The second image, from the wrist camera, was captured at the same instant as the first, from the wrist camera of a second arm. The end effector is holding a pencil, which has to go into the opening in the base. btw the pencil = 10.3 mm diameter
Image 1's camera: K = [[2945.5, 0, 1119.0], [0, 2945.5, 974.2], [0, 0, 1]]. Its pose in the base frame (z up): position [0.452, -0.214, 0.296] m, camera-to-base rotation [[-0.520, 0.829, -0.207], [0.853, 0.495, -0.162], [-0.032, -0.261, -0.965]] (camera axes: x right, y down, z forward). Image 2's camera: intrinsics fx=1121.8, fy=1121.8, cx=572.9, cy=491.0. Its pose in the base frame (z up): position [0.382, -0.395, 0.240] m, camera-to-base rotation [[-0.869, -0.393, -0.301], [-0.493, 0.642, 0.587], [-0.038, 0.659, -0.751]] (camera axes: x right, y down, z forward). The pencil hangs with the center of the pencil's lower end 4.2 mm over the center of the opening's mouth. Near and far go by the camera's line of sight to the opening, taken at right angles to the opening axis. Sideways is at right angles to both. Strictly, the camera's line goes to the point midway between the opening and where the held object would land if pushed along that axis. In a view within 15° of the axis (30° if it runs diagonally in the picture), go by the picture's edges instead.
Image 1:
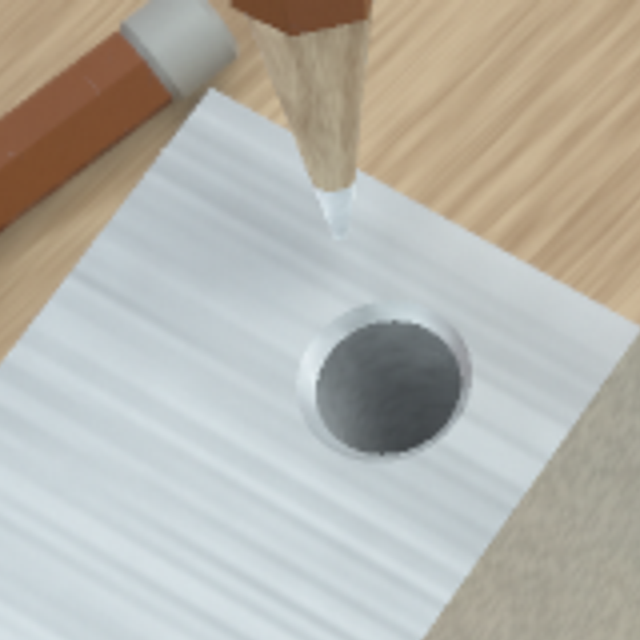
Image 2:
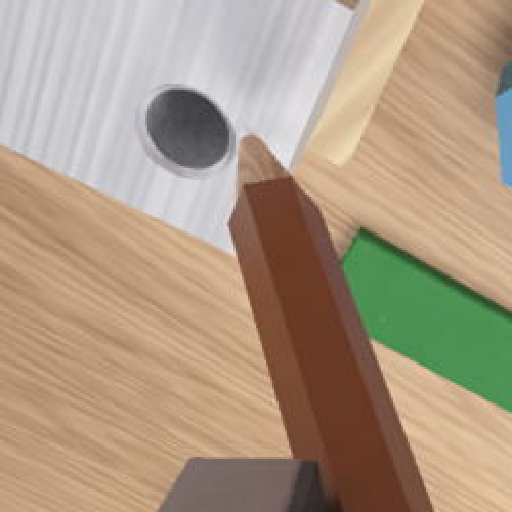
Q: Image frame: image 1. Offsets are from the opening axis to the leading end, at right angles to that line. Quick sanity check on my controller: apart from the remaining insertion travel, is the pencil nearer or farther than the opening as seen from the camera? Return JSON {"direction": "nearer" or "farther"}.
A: {"direction": "farther"}

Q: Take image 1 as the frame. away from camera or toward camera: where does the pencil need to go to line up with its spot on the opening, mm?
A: toward camera, 9.4 mm

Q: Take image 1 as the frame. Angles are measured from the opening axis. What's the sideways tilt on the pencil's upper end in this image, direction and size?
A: Right, 17.4°

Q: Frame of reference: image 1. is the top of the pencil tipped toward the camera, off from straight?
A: no

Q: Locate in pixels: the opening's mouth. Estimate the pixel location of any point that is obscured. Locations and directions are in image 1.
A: (384, 380)

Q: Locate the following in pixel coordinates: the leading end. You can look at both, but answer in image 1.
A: (341, 235)

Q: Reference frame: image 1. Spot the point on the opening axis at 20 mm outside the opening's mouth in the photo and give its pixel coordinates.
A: (301, 242)

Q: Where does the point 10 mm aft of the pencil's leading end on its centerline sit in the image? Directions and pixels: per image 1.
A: (324, 119)

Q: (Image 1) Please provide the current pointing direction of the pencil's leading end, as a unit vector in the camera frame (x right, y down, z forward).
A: [-0.09, 0.60, 0.79]

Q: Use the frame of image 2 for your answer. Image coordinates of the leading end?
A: (244, 126)

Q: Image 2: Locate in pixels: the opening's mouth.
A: (185, 133)

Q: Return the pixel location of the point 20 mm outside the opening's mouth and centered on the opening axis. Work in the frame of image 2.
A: (133, 206)

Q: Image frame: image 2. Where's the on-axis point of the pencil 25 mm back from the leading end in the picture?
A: (281, 238)

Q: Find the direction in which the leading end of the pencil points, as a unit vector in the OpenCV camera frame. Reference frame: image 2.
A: [-0.35, -0.70, 0.63]

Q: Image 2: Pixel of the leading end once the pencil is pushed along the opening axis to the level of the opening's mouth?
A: (253, 112)

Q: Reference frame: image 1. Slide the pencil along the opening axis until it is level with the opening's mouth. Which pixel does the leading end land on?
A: (357, 264)

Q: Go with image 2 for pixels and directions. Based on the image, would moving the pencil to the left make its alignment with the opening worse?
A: No

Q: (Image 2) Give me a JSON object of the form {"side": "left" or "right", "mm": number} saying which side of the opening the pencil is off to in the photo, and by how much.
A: {"side": "right", "mm": 9.3}

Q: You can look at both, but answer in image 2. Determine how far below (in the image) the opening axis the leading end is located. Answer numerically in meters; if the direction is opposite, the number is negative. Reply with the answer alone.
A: -0.0029

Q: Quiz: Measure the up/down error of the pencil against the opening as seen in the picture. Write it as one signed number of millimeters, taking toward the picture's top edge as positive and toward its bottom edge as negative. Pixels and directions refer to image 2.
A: +2.9 mm
